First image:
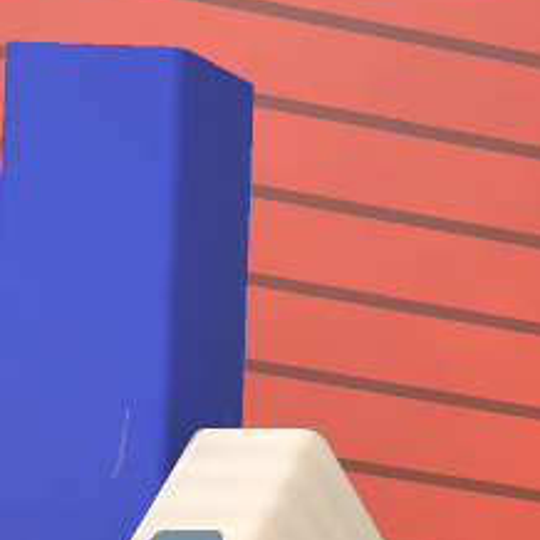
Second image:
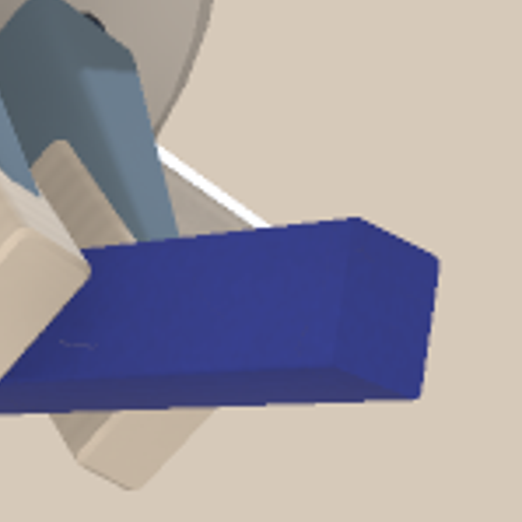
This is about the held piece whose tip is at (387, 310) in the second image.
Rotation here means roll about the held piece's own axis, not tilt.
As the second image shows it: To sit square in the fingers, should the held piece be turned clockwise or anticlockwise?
clockwise
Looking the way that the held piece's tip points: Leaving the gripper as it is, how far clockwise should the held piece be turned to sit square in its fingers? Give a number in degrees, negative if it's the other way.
-8
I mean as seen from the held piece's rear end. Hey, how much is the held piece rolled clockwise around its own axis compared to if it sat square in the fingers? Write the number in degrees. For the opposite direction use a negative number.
8
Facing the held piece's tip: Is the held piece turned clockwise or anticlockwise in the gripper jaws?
anticlockwise
